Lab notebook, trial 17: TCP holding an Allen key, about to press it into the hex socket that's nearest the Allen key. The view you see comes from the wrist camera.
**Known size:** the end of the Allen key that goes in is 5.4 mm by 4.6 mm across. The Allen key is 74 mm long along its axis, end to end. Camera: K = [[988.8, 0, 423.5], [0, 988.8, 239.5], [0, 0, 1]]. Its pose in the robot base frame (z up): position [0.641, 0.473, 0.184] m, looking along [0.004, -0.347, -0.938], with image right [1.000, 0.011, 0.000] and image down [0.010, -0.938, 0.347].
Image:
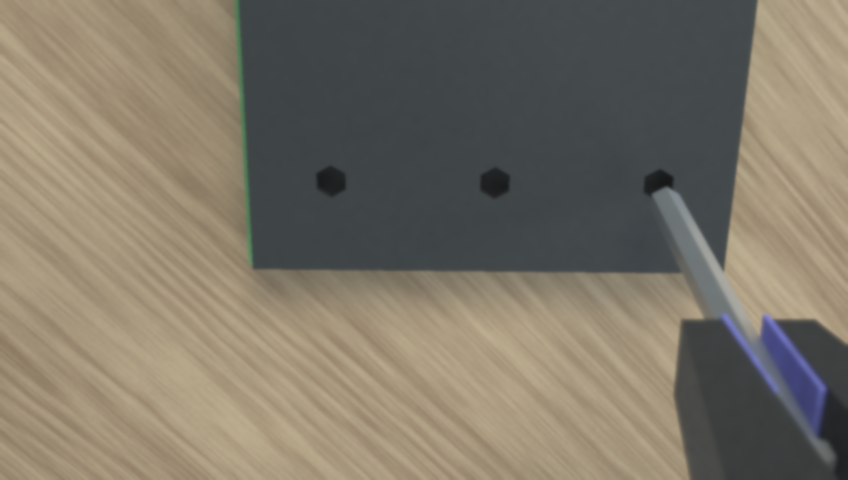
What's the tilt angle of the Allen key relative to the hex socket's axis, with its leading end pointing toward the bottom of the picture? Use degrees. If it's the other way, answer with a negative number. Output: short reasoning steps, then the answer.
Leading end at x=664, y=200
30 mm back along its center line: x=708, y=283
If it were straight, that would be at x=711, y=264
The difference has a component of 20.2 px toward the bottom of the picture
At about 6.37 px/mm, that's 20.2 / 6.37 = 3.2 mm
Its back end leans asin(3.2 / 30) = 6° that way, so its leading end points toward the top of the picture
Final answer: -6
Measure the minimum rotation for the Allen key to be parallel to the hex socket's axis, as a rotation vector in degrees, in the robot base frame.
[-6, 0, 0]
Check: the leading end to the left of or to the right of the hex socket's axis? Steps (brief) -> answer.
Leading end at x=664, y=200, hex socket at x=658, y=184
Gap along the axis ≈ 9.5 mm
Pushed straight in, it lands at x=652, y=184
Its miss has a component of 6.2 px to the left
Scale that way ≈ 5.47 px/mm
Offset = 6.2 / 5.47 = 1.1 mm
Final answer: left
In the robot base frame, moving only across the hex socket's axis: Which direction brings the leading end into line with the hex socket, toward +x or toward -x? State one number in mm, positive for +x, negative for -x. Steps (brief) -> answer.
Move to the right ≈ 1.1 mm, along [1.00, 0.01, 0.00]
Move toward the bottom of the picture ≈ 0.1 mm, along [0.01, -1.00, 0.00]
x: 1.1 × 1.0 + 0.1 × 0.01 = 1.1 mm
Final answer: 1.1
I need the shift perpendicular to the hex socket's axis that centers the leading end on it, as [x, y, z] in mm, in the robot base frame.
[1.1, -0.1, 0.0]
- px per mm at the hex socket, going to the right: 5.5
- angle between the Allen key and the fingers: 6°
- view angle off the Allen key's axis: 27°
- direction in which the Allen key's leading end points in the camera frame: [0.00, -0.44, 0.90]
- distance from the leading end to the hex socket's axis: 1.1 mm
